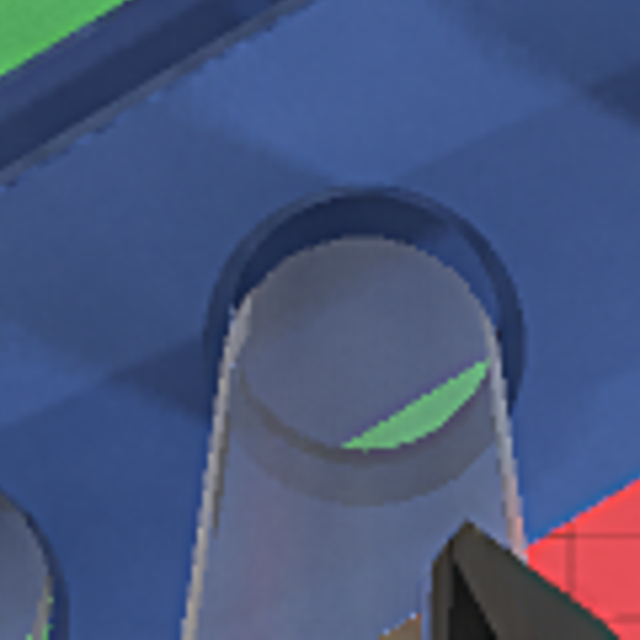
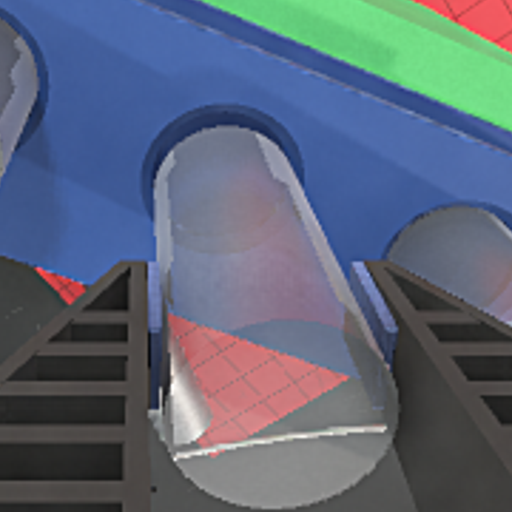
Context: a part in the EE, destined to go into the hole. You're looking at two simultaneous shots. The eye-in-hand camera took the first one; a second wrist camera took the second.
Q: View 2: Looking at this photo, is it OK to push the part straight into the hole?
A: Yes. It's lined up and straight, so slide it straight in.
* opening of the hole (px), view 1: (364, 345)
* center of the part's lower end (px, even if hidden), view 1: (361, 368)
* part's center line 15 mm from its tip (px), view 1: (361, 507)
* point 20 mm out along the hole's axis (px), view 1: (362, 529)
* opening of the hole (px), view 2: (222, 182)
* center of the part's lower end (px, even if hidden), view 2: (223, 191)
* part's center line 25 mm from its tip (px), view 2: (241, 262)
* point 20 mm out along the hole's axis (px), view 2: (234, 235)
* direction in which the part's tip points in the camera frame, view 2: [0.00, -0.41, 0.91]
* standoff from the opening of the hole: 3.1 mm
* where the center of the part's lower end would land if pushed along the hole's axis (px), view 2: (222, 183)
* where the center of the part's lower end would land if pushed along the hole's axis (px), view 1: (361, 343)
